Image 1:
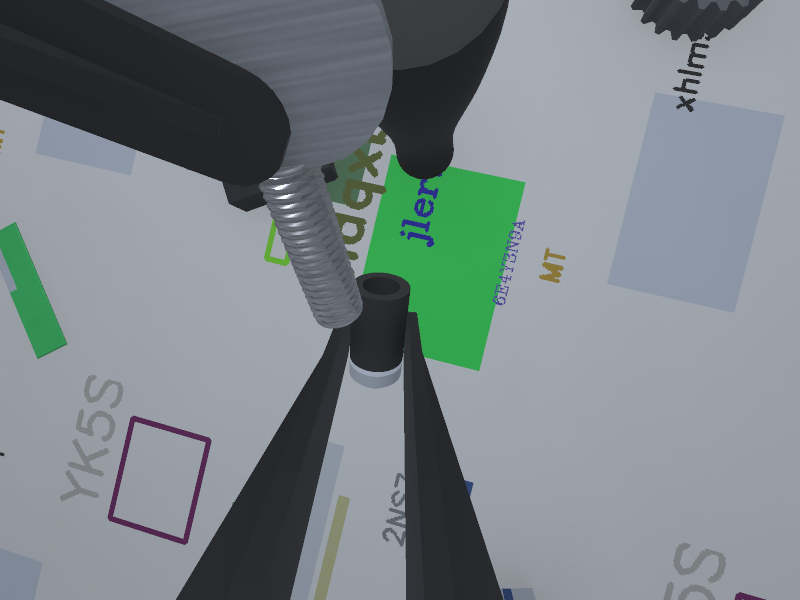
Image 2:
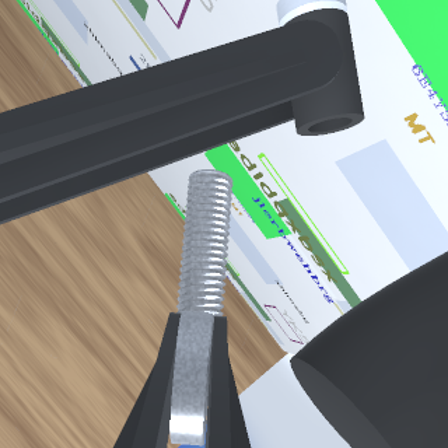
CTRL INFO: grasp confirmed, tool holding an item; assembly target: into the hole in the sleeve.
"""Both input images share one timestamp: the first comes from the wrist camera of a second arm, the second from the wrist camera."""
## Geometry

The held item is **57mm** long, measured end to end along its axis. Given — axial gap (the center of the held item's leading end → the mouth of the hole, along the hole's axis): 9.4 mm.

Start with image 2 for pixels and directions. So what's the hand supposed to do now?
Swing the item's back end 11 deg right and 16 deg to the far side, pivoting on its leading end. Shift the item 28.2 mm right and 11.9 mm to the far side. Then slide it straight in.
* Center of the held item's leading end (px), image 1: (339, 311)
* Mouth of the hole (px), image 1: (381, 285)
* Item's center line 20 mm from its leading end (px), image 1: (308, 227)
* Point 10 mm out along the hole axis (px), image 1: (384, 251)
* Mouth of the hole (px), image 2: (330, 125)
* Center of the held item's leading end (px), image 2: (211, 178)
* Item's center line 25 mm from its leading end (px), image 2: (201, 289)
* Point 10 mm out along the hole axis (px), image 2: (337, 167)
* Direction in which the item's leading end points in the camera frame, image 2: [0.07, -0.97, 0.24]
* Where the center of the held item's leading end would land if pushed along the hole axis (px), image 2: (204, 136)
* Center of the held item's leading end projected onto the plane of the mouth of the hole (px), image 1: (338, 349)

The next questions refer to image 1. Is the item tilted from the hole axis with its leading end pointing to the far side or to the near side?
Far side

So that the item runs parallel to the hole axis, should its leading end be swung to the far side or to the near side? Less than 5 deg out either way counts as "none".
Near side
